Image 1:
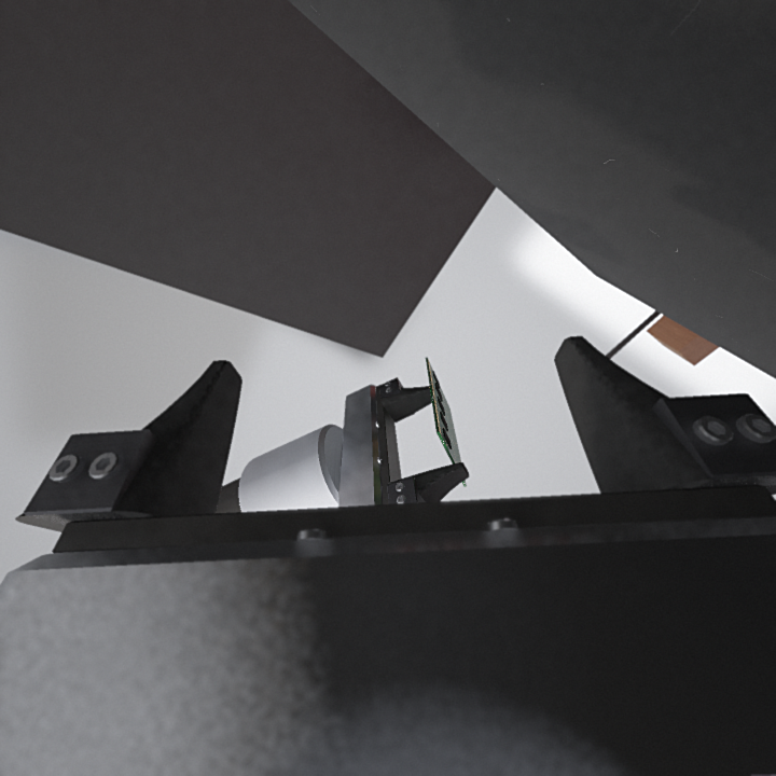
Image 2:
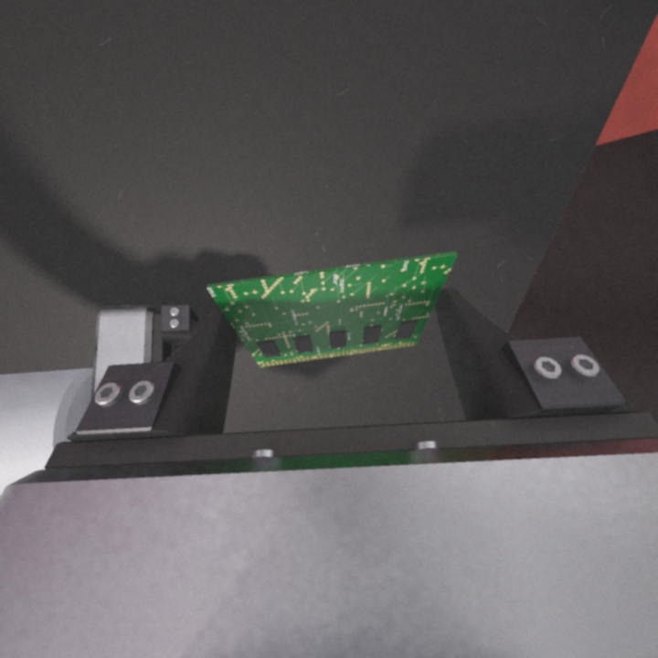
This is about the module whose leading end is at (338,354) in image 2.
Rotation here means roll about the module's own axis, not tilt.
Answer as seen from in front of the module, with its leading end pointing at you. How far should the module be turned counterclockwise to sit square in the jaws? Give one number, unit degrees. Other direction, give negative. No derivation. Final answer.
5
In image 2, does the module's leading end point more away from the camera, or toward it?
Away
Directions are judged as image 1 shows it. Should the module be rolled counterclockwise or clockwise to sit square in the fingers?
Counterclockwise
